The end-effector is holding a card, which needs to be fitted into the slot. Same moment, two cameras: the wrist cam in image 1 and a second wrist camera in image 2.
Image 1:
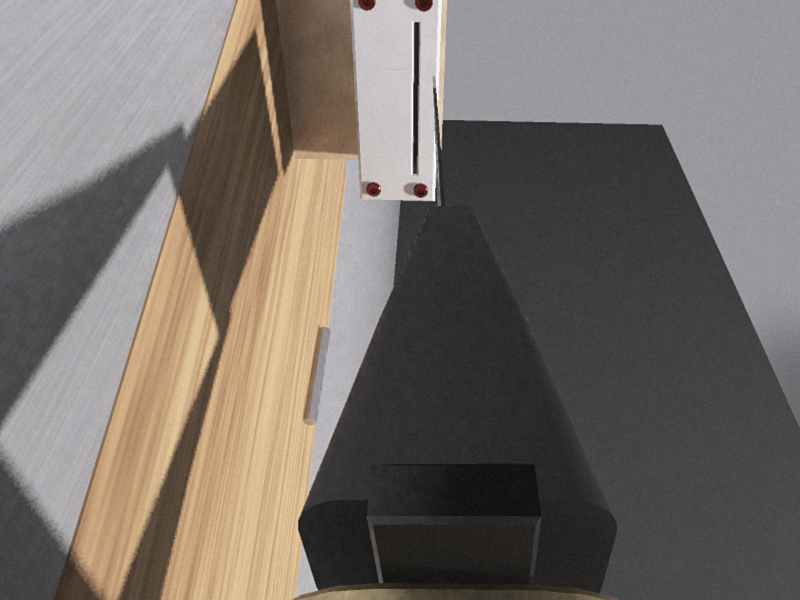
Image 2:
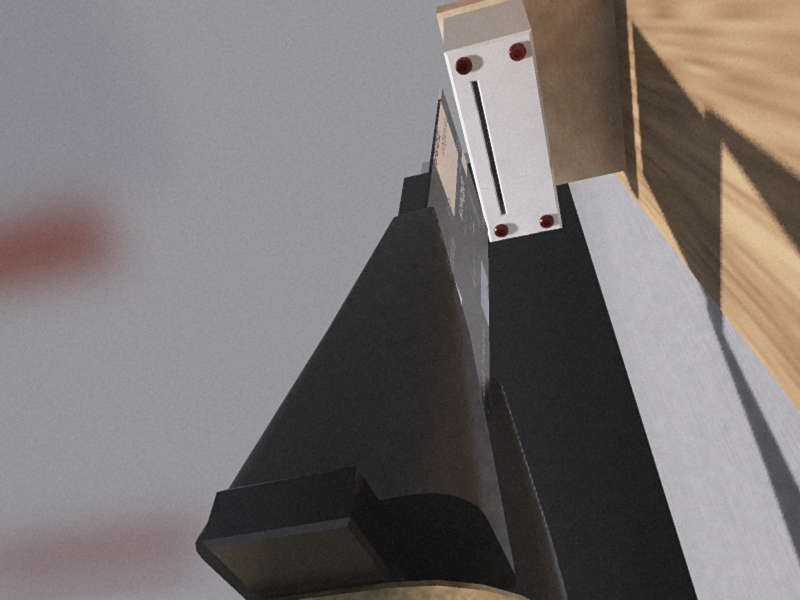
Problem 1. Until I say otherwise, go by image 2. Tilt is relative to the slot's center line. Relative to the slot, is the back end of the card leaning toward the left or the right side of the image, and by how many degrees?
Toward the left side, 3 degrees
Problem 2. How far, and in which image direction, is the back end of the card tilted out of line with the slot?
3° to the left
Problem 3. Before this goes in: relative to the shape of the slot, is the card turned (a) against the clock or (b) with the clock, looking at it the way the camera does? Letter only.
a
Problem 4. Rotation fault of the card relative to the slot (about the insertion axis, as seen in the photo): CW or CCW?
CCW
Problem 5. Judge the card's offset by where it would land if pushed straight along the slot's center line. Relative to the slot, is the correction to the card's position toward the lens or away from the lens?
Away from the lens
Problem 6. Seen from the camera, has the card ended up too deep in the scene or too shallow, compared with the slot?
Too shallow
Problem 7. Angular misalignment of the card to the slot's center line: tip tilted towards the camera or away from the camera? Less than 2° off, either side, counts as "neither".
neither
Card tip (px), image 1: [437, 154]
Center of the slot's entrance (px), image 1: [415, 104]
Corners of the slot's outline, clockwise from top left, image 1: [413, 24], [419, 24], [417, 173], [412, 173]
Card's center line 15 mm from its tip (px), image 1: [438, 178]
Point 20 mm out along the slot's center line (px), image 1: [413, 130]
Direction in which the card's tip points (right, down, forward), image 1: [0.00, -0.66, 0.75]
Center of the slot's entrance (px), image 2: [490, 153]
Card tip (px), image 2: [465, 163]
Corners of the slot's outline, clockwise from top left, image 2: [472, 83], [477, 82], [506, 213], [501, 214]
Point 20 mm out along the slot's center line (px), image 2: [493, 181]
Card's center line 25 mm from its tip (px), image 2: [463, 201]
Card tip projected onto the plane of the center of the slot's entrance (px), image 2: [464, 136]
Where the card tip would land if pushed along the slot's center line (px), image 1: [437, 128]
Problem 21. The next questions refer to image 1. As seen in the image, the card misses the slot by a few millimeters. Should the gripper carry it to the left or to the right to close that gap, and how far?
To the left, 8.0 mm
